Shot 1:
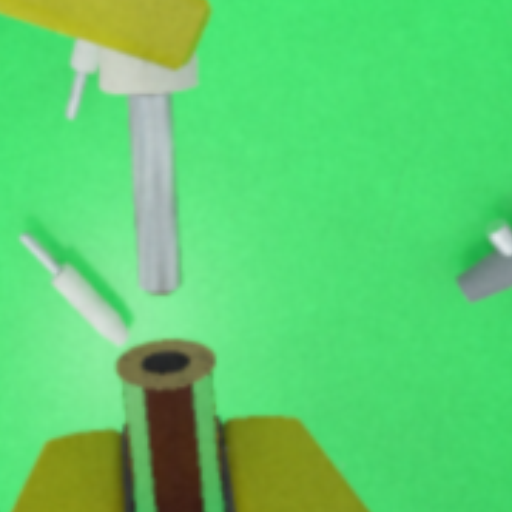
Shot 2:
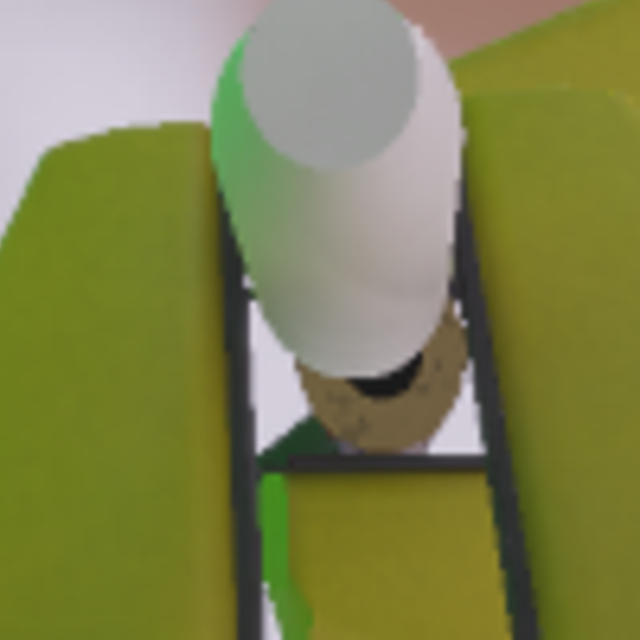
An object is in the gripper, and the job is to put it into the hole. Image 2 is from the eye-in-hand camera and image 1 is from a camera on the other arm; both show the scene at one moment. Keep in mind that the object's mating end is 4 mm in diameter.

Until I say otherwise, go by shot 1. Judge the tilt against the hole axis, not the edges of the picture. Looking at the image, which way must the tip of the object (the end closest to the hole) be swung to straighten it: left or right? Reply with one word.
right
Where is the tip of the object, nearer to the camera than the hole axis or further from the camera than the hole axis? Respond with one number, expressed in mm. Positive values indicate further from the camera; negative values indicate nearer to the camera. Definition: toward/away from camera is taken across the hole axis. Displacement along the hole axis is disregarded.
1.1
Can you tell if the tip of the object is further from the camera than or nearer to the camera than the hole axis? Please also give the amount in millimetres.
1.1 mm further
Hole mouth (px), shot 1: (165, 362)
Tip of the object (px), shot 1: (160, 289)
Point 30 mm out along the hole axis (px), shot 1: (132, 18)
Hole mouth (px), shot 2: (379, 350)
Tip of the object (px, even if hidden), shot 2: (356, 332)
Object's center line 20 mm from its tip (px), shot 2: (348, 254)
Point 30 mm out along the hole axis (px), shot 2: (380, 266)
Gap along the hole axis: 6.0 mm
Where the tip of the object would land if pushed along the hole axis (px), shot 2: (357, 346)
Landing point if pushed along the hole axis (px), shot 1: (167, 356)
